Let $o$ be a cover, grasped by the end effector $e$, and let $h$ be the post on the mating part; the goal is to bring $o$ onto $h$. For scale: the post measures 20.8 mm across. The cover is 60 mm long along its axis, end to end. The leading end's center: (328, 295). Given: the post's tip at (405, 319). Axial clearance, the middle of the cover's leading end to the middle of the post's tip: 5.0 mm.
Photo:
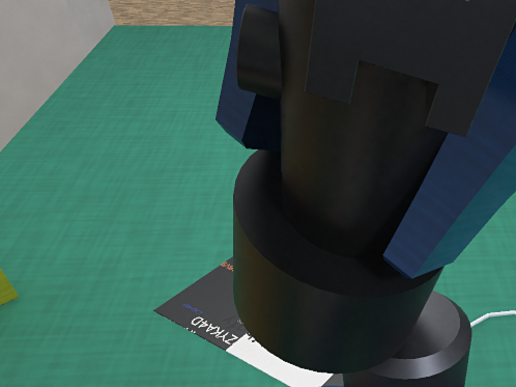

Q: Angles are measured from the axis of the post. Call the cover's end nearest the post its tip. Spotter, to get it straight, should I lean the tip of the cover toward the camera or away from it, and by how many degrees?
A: Toward the camera, 13°
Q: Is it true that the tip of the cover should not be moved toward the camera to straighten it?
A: No
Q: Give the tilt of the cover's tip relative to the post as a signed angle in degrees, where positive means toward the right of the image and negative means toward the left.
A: -14°
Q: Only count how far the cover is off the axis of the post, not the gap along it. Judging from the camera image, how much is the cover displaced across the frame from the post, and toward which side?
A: 11.3 mm toward the left
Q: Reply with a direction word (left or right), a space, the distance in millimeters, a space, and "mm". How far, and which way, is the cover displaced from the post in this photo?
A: left 11.3 mm
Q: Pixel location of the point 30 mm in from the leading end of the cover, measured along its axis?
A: (373, 112)
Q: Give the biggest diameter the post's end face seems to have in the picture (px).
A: 109 px
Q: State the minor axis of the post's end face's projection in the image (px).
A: 74 px
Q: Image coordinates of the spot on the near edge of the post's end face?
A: (410, 359)
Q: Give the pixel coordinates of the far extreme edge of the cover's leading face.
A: (332, 229)
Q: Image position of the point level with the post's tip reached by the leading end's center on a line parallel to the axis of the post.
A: (331, 320)
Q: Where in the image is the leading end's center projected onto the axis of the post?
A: (405, 294)
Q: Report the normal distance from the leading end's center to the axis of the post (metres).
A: 0.0113 m
